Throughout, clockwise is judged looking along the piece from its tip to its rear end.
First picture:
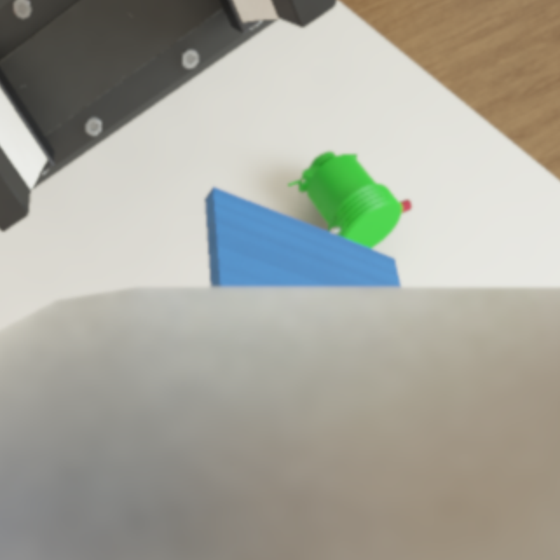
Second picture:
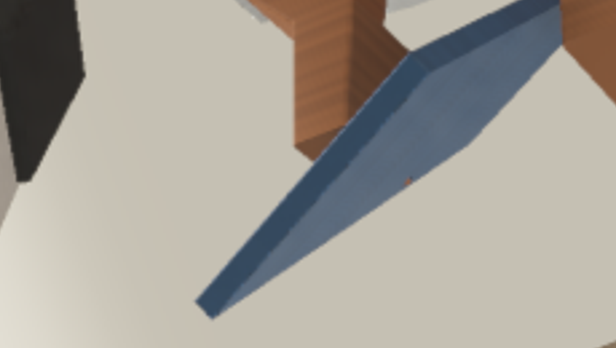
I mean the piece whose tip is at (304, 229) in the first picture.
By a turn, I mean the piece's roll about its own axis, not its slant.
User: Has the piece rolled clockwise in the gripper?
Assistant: No
